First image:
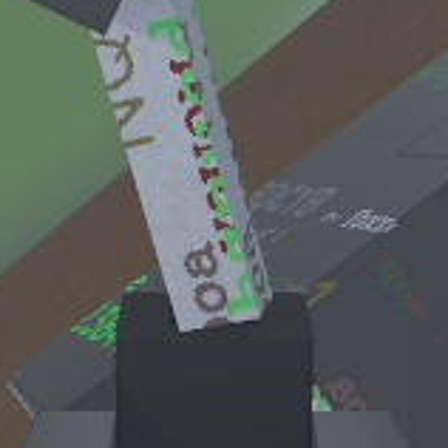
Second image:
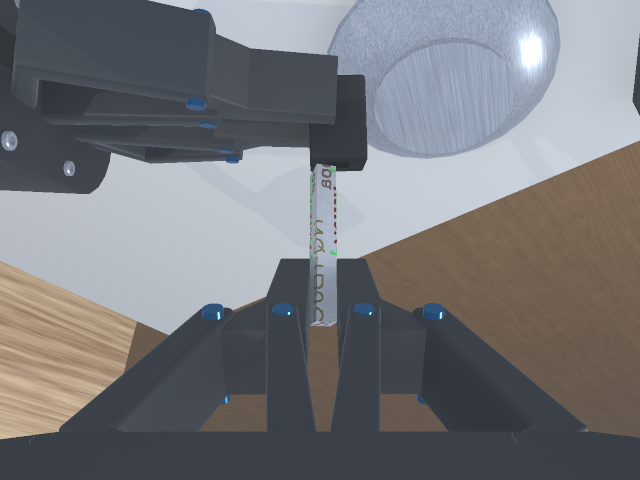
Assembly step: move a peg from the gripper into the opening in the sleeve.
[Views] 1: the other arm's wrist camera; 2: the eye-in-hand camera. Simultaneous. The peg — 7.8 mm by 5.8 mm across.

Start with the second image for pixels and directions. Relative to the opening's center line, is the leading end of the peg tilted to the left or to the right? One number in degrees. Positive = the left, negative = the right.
-1
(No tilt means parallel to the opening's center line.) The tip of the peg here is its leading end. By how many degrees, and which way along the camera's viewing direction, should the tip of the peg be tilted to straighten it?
15° toward the camera
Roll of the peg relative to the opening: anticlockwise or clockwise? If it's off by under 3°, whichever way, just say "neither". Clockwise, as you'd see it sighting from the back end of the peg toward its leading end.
clockwise
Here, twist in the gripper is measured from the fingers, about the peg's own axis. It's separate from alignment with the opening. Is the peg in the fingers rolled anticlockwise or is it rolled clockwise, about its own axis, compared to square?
clockwise
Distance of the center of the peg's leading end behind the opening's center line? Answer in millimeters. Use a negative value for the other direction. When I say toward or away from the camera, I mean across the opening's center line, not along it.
1.0
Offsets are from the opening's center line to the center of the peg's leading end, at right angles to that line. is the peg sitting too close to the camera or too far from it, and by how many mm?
too far from the camera, 1.0 mm
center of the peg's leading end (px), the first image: [226, 313]
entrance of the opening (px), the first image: [213, 314]
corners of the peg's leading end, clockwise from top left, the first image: [196, 309], [272, 295], [259, 318], [179, 331]
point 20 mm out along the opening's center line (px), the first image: [213, 105]
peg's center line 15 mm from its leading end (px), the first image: [183, 159]
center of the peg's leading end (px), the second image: [322, 170]
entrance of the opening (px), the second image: [337, 165]
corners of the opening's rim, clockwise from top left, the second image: [327, 162], [349, 161], [347, 167], [326, 168]
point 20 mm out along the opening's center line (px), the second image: [339, 231]
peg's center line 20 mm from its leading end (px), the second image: [322, 233]
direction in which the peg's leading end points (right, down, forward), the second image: [0.00, -0.94, 0.33]
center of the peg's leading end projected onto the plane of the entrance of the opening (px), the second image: [322, 166]
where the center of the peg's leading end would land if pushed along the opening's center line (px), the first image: [226, 328]
